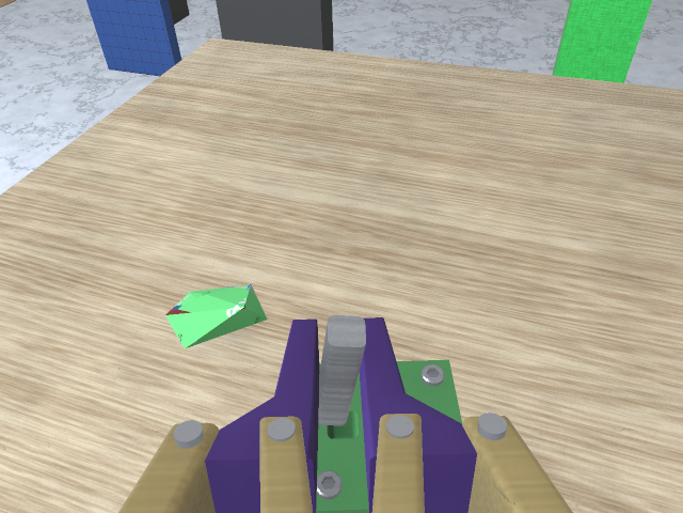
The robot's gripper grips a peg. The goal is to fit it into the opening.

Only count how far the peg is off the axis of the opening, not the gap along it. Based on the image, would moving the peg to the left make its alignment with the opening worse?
Yes
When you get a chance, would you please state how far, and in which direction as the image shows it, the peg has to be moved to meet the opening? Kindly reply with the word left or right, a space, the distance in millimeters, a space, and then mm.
right 2.7 mm
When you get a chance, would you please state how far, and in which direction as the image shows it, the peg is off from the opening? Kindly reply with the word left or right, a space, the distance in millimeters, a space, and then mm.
left 2.7 mm
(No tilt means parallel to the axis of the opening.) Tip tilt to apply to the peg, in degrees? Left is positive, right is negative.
-7.6°
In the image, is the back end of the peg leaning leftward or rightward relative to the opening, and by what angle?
Rightward, 7.6°
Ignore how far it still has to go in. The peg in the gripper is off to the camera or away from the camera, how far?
To the camera, 1.6 mm.
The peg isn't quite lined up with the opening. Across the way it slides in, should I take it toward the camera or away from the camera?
away
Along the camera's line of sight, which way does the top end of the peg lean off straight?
Toward the camera
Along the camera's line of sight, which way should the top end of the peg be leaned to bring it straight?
Away from the camera
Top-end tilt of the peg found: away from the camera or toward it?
The top end is tilted 3.8° toward the camera.
